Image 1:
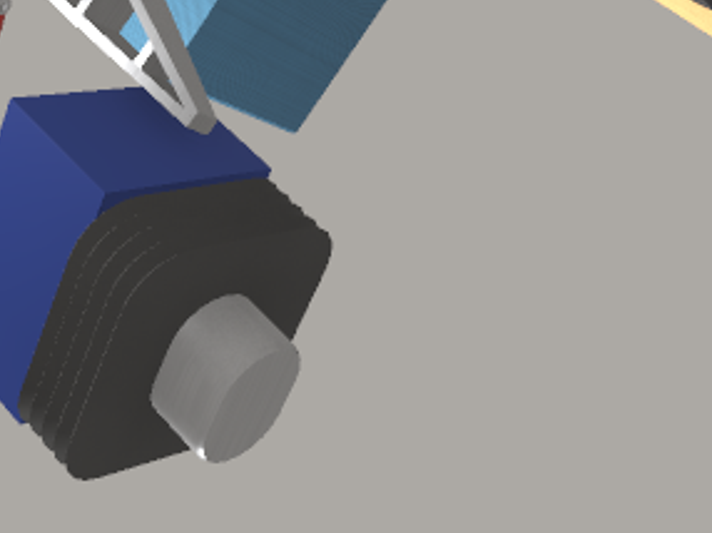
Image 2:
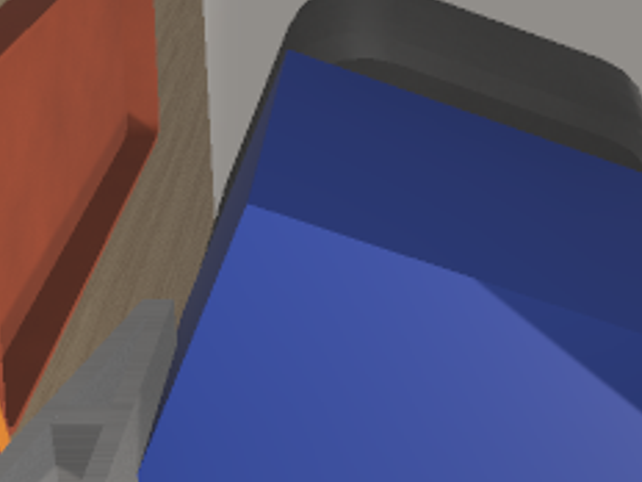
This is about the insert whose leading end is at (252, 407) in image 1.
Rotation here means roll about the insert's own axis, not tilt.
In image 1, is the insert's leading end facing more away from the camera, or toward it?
toward

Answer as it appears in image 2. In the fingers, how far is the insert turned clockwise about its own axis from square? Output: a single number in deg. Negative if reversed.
22
